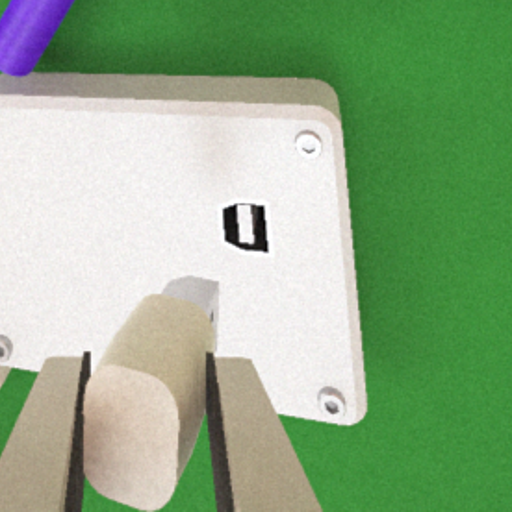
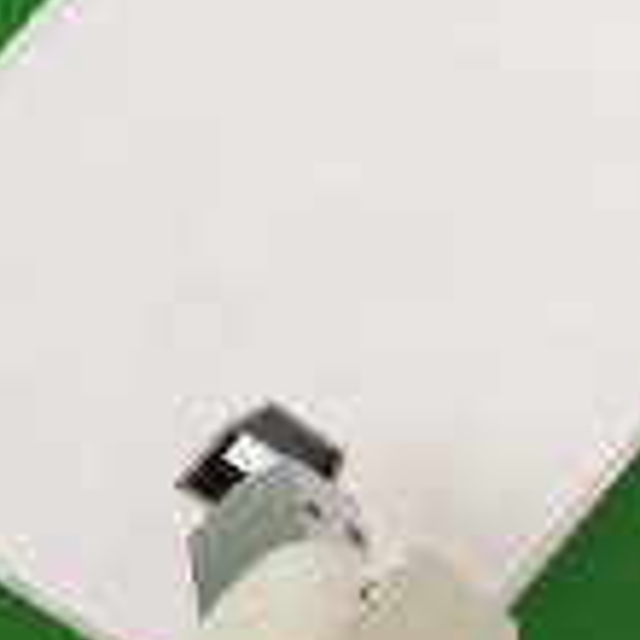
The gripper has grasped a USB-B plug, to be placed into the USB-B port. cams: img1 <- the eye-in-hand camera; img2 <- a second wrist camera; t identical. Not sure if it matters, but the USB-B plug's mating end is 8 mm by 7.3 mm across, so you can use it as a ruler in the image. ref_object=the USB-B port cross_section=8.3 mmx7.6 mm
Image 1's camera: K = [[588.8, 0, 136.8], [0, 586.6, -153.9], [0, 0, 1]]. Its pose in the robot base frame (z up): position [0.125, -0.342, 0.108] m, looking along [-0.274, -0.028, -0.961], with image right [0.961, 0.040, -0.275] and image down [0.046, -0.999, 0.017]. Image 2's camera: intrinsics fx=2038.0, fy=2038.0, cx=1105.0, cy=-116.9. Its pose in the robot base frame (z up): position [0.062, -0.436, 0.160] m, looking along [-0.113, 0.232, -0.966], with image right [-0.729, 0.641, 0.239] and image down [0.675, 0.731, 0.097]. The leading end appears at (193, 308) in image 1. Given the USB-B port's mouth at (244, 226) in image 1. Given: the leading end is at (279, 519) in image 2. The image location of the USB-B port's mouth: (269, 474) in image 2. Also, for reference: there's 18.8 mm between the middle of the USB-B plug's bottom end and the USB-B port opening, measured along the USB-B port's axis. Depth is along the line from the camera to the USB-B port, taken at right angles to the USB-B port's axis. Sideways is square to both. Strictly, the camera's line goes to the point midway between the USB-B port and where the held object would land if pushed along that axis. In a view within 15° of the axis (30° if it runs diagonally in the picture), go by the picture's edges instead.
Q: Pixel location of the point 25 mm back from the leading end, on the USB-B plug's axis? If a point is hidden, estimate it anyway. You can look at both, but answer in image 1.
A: (141, 410)

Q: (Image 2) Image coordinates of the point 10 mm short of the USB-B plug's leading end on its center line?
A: (300, 610)

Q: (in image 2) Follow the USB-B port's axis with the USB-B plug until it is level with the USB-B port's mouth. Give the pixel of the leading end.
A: (319, 415)

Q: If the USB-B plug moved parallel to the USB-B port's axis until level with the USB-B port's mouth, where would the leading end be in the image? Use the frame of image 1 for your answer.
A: (213, 224)

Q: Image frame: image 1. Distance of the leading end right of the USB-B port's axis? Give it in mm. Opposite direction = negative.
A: -5.2

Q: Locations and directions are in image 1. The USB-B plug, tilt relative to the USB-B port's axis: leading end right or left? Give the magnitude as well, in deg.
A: right, 6°

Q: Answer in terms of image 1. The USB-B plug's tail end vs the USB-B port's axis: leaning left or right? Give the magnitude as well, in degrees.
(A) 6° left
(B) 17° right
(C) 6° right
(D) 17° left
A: A

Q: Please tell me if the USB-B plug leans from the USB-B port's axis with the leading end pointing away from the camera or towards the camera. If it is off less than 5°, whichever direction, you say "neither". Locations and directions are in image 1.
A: away

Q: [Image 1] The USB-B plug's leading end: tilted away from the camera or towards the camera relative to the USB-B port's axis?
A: away

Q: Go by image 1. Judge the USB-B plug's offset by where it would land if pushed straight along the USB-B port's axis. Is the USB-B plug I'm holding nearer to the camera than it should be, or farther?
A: It's farther than it should be.

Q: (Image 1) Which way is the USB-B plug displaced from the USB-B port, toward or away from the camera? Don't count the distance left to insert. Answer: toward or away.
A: away

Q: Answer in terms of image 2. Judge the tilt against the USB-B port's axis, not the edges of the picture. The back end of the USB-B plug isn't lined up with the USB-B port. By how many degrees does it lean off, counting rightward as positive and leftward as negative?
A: +17°

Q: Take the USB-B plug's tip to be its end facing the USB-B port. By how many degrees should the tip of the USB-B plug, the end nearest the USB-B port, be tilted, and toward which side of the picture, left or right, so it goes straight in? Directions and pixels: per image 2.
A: 17° to the right
